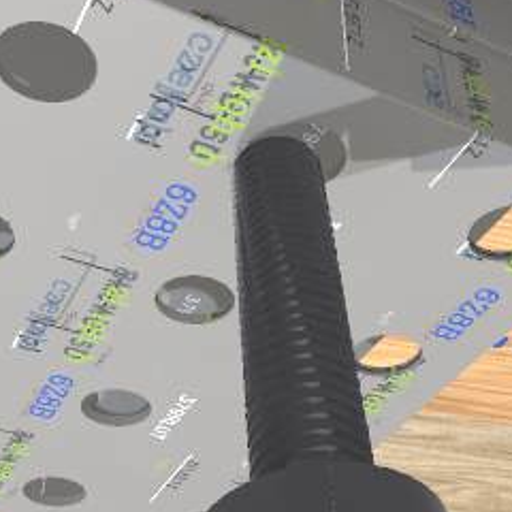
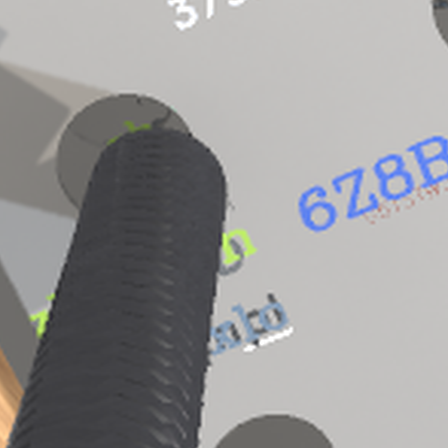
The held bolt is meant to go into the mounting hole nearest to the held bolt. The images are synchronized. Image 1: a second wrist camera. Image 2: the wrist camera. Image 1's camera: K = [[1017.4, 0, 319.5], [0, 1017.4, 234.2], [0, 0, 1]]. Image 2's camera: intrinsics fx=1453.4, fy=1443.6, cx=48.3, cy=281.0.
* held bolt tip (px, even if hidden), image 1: (276, 172)
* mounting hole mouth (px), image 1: (300, 157)
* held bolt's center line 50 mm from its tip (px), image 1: (301, 381)
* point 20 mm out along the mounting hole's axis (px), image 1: (303, 243)
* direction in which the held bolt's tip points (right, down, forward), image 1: [-0.10, -0.62, 0.78]
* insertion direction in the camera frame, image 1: [-0.04, -0.75, 0.66]
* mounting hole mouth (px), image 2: (126, 161)
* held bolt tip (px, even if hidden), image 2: (159, 187)
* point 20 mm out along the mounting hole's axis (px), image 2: (135, 223)
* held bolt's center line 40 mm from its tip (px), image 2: (118, 377)
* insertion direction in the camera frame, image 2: [0.00, -0.40, 0.92]
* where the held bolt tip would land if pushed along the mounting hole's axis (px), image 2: (157, 178)
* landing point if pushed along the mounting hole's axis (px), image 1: (276, 159)
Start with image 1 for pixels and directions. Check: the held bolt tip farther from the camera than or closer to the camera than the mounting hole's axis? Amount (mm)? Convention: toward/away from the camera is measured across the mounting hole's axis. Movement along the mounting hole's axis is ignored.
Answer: farther, 0.5 mm
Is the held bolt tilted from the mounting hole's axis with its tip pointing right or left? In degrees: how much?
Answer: left, 4°
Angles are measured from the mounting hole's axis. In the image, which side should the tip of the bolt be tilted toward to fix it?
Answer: Right
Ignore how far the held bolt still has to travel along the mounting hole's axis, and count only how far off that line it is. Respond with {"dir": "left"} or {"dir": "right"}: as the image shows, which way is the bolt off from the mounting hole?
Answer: {"dir": "left"}
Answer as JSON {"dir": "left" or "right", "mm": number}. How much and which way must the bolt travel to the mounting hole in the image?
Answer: {"dir": "right", "mm": 4.2}
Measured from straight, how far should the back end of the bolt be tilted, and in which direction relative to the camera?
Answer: 10°, away from the camera
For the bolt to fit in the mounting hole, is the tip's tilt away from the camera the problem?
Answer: Yes
